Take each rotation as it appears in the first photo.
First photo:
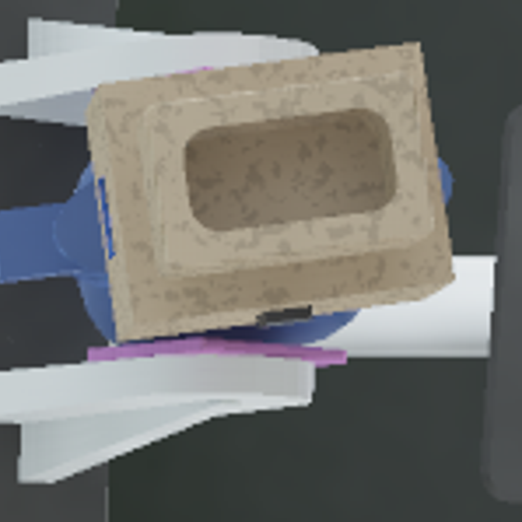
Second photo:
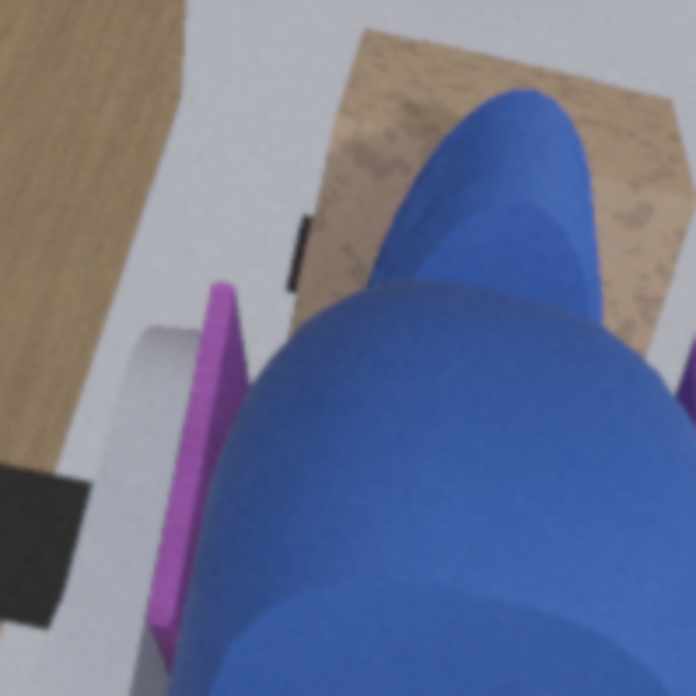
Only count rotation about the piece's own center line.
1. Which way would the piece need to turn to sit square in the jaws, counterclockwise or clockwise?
Clockwise
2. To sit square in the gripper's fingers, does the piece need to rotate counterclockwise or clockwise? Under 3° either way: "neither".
Clockwise
